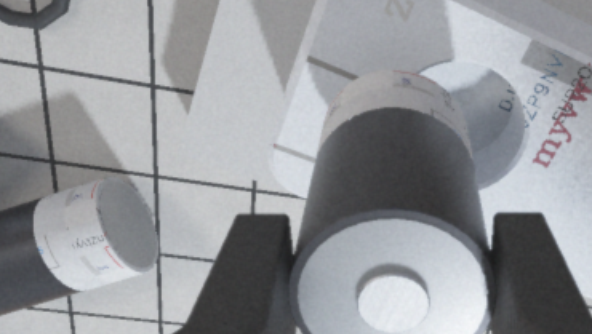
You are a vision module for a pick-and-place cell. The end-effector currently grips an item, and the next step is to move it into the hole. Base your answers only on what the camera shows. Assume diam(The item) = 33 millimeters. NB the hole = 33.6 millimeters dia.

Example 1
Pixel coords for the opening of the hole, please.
[458, 130]

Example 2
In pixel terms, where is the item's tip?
[395, 140]

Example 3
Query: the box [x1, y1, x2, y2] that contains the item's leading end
[322, 68, 467, 203]

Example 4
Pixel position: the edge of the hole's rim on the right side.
[525, 123]

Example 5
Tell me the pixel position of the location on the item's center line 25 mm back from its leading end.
[395, 192]

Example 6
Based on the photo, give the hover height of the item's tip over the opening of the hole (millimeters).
11.7 mm

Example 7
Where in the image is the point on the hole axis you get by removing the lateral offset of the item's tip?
[462, 151]

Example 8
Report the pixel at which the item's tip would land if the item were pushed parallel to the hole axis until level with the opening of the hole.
[395, 119]

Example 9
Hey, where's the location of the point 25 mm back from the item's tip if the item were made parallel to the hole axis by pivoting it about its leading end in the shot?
[397, 193]

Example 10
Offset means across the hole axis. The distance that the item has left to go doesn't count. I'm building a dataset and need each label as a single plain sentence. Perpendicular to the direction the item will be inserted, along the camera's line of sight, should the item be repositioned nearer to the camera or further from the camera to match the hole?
It should be repositioned further from the camera.

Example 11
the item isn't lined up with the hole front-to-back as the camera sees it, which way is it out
forward, toward the camera

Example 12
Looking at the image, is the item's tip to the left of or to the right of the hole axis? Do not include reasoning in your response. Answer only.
left

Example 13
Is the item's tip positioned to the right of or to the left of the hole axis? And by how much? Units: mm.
left, 14.9 mm

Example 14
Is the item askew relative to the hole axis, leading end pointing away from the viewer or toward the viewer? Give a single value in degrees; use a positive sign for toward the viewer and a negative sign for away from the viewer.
-1
